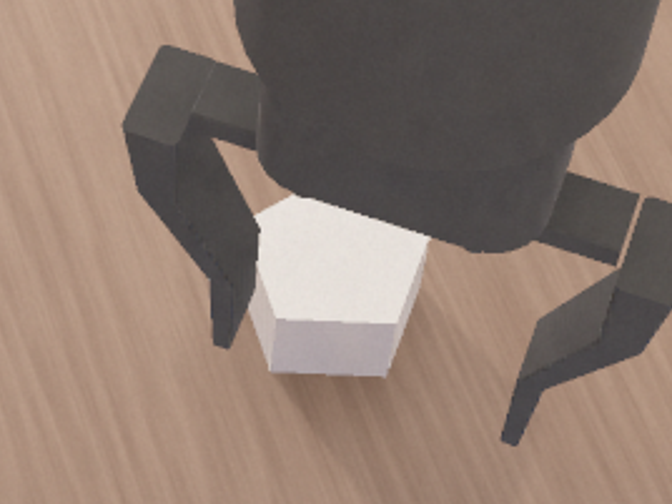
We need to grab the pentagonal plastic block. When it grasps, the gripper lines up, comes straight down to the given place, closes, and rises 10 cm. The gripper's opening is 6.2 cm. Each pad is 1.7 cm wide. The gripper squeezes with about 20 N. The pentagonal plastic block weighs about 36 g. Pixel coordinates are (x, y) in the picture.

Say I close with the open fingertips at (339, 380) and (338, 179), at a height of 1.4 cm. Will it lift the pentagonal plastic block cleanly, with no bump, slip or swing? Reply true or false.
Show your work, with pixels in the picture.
Way in: clear.
The fingers overlap it by 1.2 cm from their tips.
Width at the pads: 4.6 cm
Once gripped, the pads press on it head-on.
Weight: about 36 g
Center of mass: (332, 280), 0.3 cm horizontally from the middle of where it's gripped
The pads can hold that.
Answer: true
